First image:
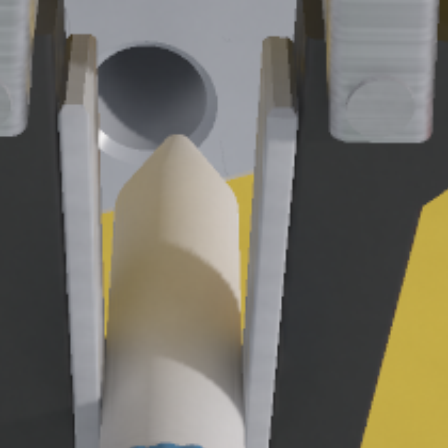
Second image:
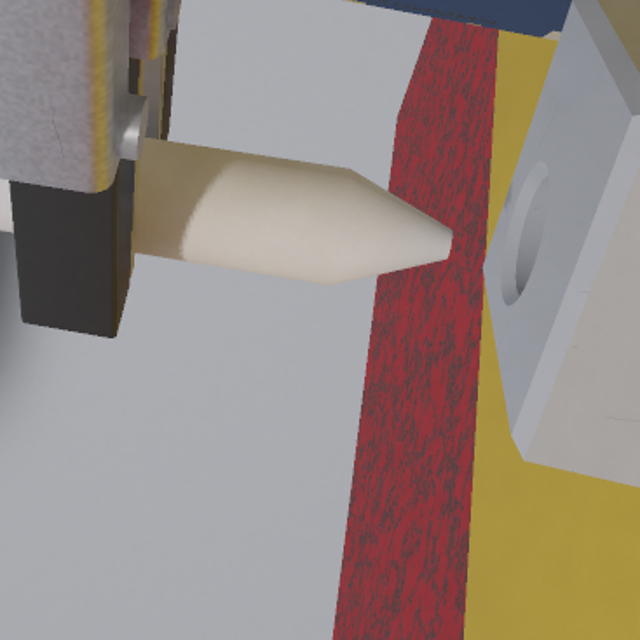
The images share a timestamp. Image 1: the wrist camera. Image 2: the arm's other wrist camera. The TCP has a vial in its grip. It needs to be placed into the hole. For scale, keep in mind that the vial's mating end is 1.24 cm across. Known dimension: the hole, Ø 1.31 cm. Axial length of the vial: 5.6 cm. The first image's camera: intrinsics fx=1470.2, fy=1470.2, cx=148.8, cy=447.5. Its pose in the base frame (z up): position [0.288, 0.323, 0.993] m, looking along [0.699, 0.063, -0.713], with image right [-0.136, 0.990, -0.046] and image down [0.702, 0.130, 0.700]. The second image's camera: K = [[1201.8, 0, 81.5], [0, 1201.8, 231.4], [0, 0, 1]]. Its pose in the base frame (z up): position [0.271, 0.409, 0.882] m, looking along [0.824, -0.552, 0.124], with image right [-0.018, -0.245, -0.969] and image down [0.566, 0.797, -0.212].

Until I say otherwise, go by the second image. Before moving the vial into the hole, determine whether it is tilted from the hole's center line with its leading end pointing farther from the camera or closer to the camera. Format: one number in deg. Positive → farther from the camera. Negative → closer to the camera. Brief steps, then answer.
If it were straight, the vial would be seen about 80° from end-on
It's seen about 82° from end-on
Its back end leans 82 - 80 = 2° farther from the camera, so its leading end points closer to the camera
Final answer: -2

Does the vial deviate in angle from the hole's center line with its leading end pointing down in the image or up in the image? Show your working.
Leading end at (448, 244)
30 mm back along its center line: (162, 198)
If it were straight, that would be at (164, 184)
The difference has a component of 14.7 px down in the image
At about 9.39 px/mm, that's 14.7 / 9.39 = 1.6 mm
Its back end leans asin(1.6 / 30) = 3° that way, so its leading end points up in the image
Final answer: up
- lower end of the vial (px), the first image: (177, 146)
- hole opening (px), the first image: (146, 105)
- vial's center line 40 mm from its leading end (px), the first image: (172, 422)
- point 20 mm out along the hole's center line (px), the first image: (137, 213)
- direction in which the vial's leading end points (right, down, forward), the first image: [0.02, -0.74, 0.68]
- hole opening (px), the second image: (524, 233)
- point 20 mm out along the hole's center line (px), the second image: (333, 193)
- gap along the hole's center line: 7.6 mm
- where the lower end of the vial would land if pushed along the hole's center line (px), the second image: (523, 260)
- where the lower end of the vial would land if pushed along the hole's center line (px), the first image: (179, 107)

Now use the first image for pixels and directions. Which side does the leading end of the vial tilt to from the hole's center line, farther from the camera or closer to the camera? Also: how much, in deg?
closer, 3 deg

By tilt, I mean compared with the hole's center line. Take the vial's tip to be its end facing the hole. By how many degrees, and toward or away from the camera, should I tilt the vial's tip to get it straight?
3 degrees, away from the camera.
